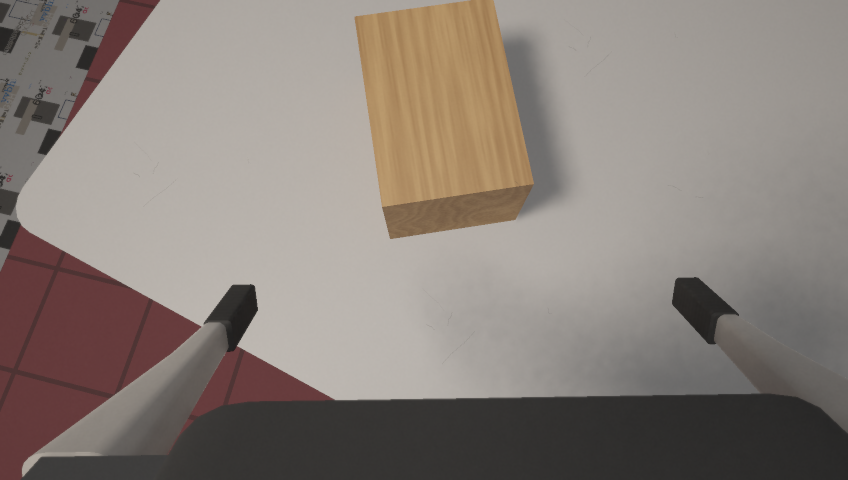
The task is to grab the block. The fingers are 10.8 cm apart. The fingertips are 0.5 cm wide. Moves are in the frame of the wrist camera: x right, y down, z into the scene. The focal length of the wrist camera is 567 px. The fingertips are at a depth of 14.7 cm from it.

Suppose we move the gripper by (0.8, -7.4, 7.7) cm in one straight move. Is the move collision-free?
Yes
